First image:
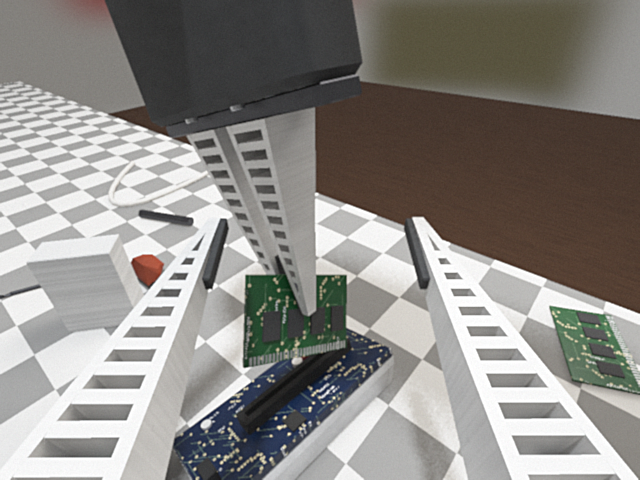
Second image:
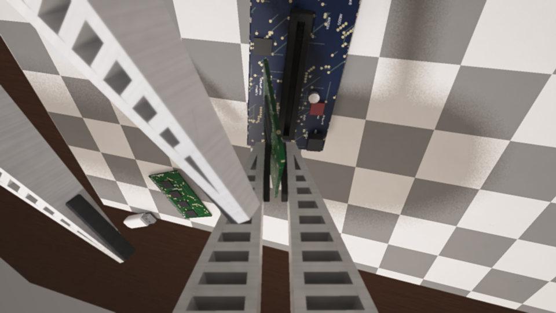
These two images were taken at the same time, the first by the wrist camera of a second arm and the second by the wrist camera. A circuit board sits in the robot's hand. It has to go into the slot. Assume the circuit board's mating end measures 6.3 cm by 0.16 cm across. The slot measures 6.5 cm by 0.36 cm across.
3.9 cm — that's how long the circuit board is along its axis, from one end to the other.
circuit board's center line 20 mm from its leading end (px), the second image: (271, 141)
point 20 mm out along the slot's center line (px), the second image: (293, 108)
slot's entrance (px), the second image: (292, 86)
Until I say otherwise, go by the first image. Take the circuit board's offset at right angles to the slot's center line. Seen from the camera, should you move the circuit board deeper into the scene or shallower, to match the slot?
Deeper
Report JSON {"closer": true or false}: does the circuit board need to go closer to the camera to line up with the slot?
{"closer": false}
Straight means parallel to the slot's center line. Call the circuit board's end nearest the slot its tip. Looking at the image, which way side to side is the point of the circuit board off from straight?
Left
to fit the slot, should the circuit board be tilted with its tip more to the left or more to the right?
right
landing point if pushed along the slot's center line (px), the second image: (266, 80)
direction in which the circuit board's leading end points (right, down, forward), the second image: [-0.16, -0.94, 0.31]
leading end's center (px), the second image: (264, 102)
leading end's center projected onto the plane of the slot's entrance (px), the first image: (310, 388)
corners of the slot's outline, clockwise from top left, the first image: (244, 412), (337, 338), (342, 340), (247, 416)
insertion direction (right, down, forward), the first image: [0.22, 0.90, 0.38]
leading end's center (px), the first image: (300, 356)
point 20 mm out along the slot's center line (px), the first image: (287, 343)
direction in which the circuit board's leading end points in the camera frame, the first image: [-0.01, 1.00, -0.08]
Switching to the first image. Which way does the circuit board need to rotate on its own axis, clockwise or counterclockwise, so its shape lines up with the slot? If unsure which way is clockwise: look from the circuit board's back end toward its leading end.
clockwise
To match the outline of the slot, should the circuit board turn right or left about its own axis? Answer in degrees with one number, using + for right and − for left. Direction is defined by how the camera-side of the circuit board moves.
-5
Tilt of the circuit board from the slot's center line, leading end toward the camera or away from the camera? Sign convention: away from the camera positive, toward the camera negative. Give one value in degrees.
-24
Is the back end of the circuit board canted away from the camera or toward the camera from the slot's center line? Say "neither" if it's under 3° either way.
away
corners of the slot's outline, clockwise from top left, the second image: (297, 21), (305, 22), (288, 136), (282, 135)
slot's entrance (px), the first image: (297, 373)
